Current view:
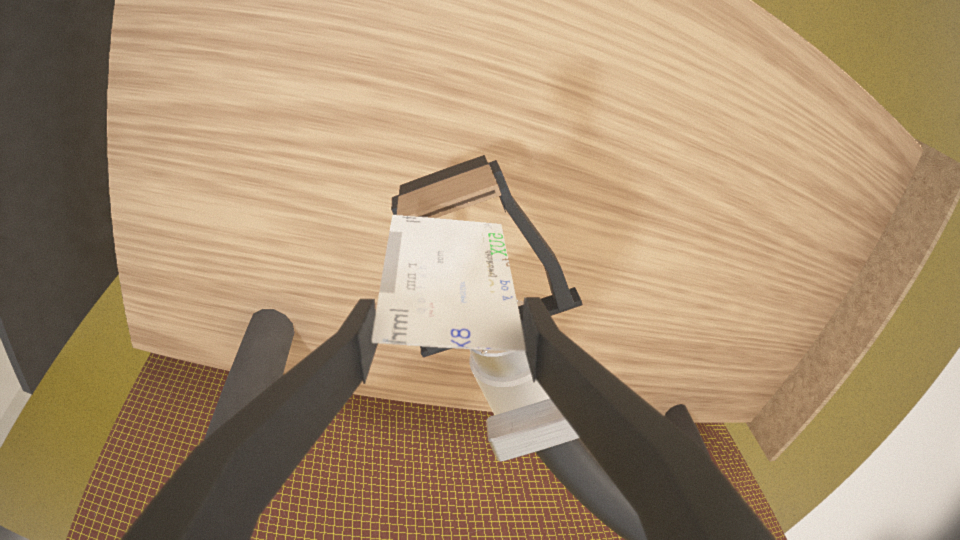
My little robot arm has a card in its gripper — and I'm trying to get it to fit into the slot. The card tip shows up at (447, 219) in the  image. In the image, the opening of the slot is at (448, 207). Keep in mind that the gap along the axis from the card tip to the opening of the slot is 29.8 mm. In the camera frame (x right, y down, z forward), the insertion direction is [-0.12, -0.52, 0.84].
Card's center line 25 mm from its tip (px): (447, 248)
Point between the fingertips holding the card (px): (449, 320)
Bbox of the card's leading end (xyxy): [395, 214, 498, 225]
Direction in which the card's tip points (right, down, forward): [-0.07, -0.60, 0.80]
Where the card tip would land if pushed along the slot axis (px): (444, 196)
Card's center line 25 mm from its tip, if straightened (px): (450, 243)

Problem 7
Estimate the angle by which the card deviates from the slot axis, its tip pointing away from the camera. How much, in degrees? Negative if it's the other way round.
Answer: -5

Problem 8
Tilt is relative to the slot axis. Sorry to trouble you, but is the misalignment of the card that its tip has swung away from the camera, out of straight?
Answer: No

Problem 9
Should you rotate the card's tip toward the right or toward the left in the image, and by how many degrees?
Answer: Toward the left, 3°

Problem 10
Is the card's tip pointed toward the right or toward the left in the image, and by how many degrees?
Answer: Toward the right, 3°

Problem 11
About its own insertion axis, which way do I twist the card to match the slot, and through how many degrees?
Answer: Counterclockwise, through 26 degrees.

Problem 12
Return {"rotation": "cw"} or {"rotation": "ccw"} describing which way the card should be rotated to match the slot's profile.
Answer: {"rotation": "ccw"}

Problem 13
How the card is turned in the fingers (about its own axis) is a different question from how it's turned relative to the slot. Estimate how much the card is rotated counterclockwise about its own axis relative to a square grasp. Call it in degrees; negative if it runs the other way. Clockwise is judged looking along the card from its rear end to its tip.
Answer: -7

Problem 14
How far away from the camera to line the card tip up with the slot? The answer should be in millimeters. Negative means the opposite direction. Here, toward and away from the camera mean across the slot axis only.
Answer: 7
